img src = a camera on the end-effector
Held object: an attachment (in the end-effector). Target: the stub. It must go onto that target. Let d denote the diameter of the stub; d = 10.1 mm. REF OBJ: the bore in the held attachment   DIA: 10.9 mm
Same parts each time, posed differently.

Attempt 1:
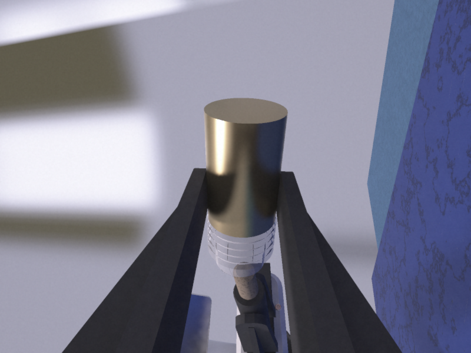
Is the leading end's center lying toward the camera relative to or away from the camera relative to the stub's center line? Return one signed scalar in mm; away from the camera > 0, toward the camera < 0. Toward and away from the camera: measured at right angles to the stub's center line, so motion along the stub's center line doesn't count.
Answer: 0.0
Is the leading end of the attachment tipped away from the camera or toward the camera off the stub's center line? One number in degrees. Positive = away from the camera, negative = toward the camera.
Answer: -13.3
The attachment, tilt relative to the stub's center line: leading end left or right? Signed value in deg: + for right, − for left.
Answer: -12.1

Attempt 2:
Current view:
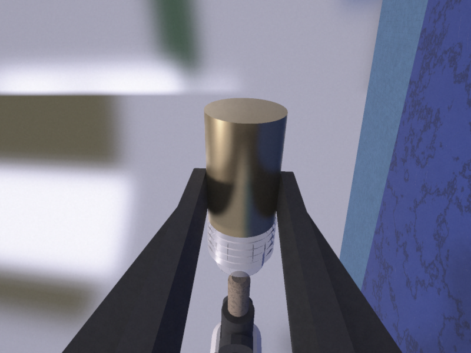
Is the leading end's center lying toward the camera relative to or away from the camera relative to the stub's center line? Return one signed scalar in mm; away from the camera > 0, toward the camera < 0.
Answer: 0.0
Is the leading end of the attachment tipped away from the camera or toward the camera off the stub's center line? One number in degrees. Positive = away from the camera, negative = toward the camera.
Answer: 0.0
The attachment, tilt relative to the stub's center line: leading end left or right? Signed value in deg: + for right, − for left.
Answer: 0.0

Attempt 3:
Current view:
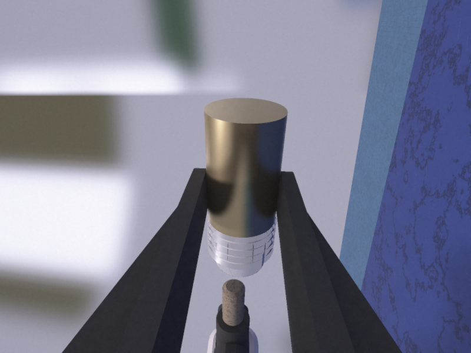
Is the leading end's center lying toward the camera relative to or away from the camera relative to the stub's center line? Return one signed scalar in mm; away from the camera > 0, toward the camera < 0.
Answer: 3.7
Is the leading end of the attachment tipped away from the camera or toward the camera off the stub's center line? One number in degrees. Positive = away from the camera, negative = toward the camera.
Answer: 0.0
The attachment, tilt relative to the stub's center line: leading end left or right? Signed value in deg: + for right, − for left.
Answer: 0.0

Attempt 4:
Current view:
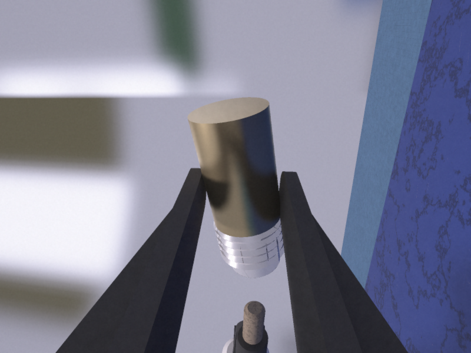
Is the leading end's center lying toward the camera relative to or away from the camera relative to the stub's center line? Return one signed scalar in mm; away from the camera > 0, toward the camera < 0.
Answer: 1.8
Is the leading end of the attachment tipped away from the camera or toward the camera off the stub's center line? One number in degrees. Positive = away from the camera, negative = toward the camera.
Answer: -0.1
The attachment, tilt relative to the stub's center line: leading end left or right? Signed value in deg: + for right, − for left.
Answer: 10.9

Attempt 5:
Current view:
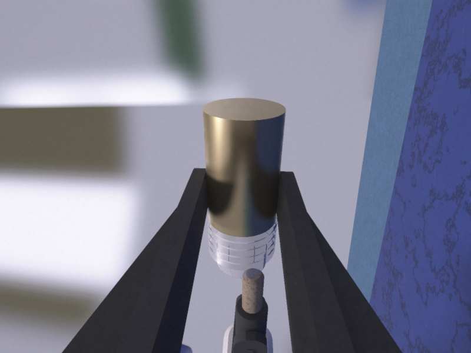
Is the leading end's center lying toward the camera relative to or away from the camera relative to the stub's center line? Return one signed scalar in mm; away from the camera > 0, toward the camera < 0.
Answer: -5.4
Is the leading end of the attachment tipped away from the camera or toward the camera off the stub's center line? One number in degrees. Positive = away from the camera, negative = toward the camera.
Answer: 0.0
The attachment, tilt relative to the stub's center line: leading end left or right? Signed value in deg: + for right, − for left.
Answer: 0.0

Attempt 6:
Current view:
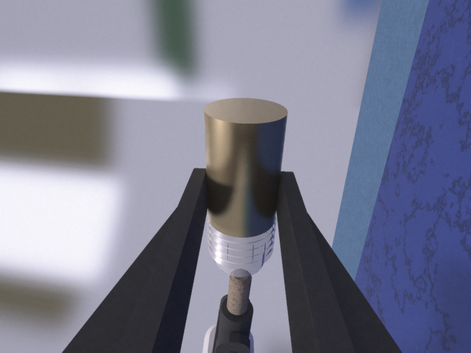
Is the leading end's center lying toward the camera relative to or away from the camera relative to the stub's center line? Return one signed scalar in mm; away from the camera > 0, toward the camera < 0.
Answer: -1.9
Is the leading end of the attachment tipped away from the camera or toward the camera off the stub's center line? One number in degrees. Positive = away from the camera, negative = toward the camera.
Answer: 2.1
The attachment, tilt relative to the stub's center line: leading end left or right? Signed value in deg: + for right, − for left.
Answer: 3.1

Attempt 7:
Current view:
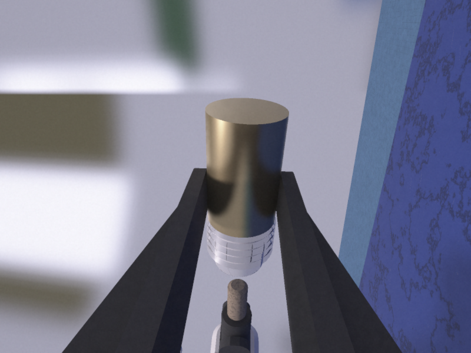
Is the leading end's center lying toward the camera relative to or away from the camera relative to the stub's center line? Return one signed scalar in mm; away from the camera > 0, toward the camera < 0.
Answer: -6.5
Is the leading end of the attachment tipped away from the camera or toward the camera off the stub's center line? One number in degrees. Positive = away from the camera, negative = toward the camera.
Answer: 0.2
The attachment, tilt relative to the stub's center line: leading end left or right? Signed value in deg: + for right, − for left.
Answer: -0.5

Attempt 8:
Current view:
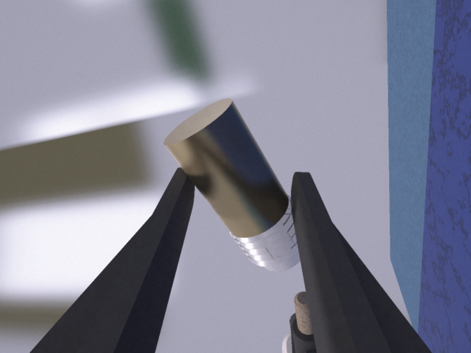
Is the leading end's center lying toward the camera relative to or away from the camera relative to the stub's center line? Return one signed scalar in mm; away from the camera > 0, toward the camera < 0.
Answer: -0.9
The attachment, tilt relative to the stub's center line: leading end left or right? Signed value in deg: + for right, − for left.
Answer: 19.0
